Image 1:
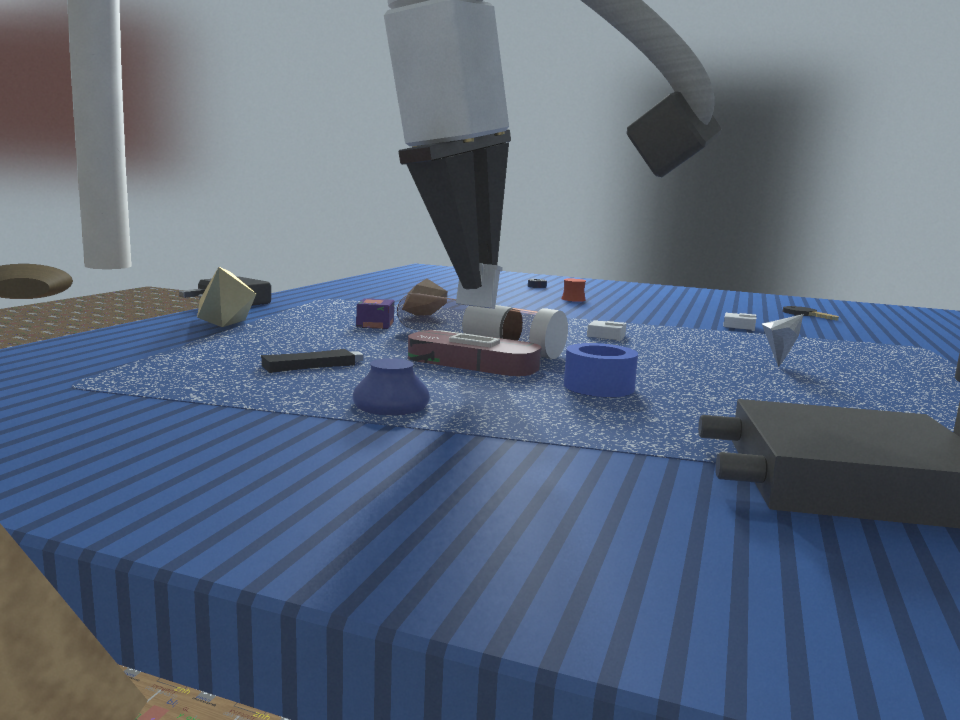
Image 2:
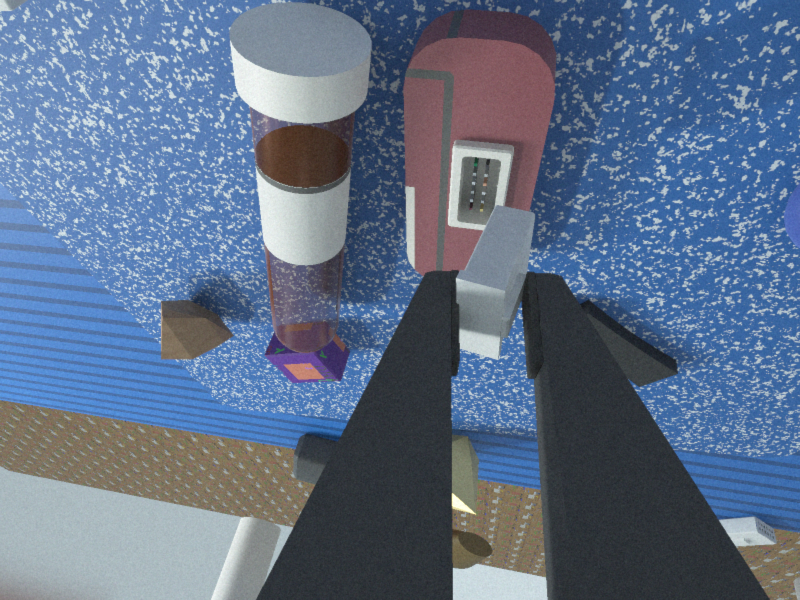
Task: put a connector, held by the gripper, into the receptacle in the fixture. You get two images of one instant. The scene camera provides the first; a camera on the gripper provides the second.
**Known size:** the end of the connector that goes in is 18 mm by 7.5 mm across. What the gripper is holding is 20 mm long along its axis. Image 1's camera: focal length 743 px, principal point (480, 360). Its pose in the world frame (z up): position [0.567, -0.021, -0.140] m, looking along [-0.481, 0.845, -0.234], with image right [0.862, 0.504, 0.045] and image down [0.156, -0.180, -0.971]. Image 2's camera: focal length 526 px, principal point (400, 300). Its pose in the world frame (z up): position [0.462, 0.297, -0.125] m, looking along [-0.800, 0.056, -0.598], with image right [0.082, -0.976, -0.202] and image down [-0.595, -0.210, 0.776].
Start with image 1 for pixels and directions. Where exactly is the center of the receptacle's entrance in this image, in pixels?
(474, 337)
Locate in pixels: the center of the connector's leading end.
(475, 306)
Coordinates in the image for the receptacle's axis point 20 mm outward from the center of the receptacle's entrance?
(476, 298)
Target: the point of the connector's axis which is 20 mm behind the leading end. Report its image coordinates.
(480, 264)
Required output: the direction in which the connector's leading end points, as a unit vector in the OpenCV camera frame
[-0.13, 0.99, 0.05]
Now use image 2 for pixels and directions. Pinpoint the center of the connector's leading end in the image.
(511, 243)
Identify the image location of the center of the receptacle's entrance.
(477, 192)
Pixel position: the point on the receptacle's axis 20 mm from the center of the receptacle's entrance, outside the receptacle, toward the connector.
(466, 259)
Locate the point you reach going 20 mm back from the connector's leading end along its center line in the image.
(478, 320)
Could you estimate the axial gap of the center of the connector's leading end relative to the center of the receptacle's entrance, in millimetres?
17.3 mm
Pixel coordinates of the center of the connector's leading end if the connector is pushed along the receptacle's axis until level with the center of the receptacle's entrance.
(517, 185)
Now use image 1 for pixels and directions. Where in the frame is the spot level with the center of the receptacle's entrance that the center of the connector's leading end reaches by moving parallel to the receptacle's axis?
(473, 341)
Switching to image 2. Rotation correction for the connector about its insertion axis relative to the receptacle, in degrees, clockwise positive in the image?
+4
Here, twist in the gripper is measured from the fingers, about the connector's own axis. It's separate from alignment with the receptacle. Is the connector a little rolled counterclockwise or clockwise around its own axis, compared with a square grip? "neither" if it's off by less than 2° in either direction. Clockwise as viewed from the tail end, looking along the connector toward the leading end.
Counterclockwise
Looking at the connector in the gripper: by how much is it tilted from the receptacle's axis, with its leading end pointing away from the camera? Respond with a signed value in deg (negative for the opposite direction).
1
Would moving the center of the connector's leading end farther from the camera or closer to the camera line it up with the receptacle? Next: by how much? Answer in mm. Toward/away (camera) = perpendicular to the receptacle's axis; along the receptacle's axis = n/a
Farther, 3.1 mm
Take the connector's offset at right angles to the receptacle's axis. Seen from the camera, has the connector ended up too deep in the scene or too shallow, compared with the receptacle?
Too shallow
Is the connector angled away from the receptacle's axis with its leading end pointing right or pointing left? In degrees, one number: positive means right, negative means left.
12
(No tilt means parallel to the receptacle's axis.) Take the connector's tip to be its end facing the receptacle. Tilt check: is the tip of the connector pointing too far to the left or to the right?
right
